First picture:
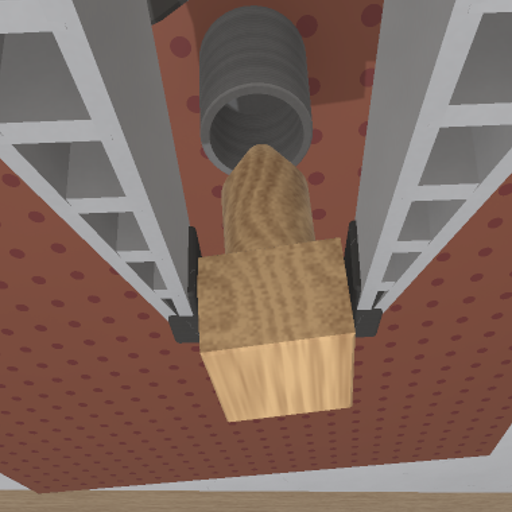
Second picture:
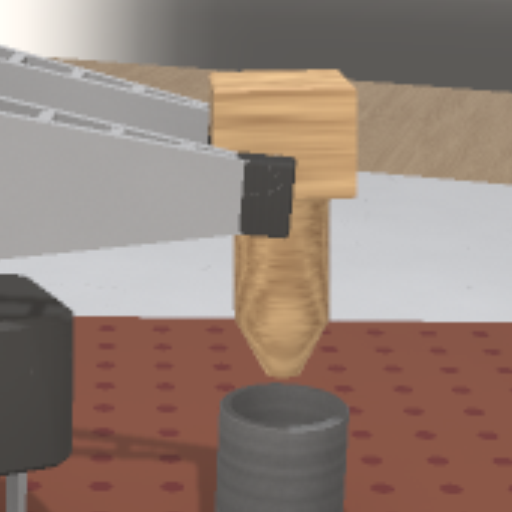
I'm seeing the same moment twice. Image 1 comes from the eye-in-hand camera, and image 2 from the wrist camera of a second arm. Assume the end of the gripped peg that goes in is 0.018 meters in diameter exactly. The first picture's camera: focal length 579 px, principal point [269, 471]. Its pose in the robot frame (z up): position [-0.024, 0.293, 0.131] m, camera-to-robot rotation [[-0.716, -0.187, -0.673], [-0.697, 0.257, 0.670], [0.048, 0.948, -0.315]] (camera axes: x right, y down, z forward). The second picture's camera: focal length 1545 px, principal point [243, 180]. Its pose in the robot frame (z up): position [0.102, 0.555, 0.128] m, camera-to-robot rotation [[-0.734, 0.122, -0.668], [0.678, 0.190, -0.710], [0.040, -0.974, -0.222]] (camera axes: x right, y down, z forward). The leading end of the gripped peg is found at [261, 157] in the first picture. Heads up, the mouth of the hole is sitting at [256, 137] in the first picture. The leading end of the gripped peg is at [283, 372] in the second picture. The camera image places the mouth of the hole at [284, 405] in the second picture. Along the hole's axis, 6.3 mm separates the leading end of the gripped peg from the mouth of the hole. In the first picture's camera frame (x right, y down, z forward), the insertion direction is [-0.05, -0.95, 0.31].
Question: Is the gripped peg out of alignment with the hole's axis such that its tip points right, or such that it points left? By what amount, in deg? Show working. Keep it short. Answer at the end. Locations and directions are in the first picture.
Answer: Tip at [261, 157]
50 mm back along its center line: [281, 357]
If it were straight, that would be at [272, 366]
The difference has a component of 8.8 px right
At about 5.44 px/mm, that's 8.8 / 5.44 = 1.6 mm
Its back end leans asin(1.6 / 50) = 2° that way, so its tip points left
Answer: left, 2 degrees
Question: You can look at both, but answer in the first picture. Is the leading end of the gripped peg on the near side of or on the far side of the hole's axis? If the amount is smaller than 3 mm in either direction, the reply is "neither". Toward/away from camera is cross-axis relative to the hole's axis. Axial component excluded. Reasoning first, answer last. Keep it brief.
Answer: The first picture: tip at [261, 157], hole at [256, 137]
The second picture: tip at [283, 372], hole at [284, 405]
Let g be the gap along the axis, d the offset away from the first picture's camera, and s the offset to the right in the first picture
s ≈ 0.7 mm
In the first picture it looks 3.8 mm out along the axis: 0.66 g + 0.75 d = 3.8
In the second picture it looks 6.1 mm out along the axis: 0.93 g + 0.01 d + 0.36 s = 6.1
Solving: g = 6.3 mm, d = -0.5 mm
Answer: neither
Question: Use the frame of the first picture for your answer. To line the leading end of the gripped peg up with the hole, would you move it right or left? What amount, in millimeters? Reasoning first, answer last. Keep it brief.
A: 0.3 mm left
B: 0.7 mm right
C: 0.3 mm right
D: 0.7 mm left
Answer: Tip at [261, 157], hole at [256, 137]
Gap along the axis ≈ 6.3 mm
Pushed straight in, it lands at [259, 135]
Its miss has a component of 3.3 px right
Scale that way ≈ 4.6 px/mm
Offset = 3.3 / 4.6 = 0.7 mm
Answer: D
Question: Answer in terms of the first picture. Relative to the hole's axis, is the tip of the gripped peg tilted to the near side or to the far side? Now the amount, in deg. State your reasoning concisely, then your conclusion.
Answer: Tip at [261, 157]
50 mm back along its center line: [281, 357]
If it were straight, that would be at [272, 366]
The difference has a component of 7.8 px to the near side
At about 2.68 px/mm, that's 7.8 / 2.68 = 2.9 mm
Its back end leans asin(2.9 / 50) = 3° that way, so its tip points to the far side
Answer: far side, 3 degrees
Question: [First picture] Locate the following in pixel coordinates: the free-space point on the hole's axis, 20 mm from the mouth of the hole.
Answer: [260, 211]
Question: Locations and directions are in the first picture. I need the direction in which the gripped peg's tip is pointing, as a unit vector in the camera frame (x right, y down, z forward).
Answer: [-0.08, -0.93, 0.37]
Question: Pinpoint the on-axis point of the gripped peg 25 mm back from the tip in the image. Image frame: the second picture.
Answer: [281, 242]
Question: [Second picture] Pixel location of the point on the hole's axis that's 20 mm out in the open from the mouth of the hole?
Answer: [289, 303]
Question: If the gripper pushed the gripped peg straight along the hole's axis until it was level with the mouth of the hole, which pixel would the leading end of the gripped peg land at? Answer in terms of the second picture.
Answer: [281, 403]
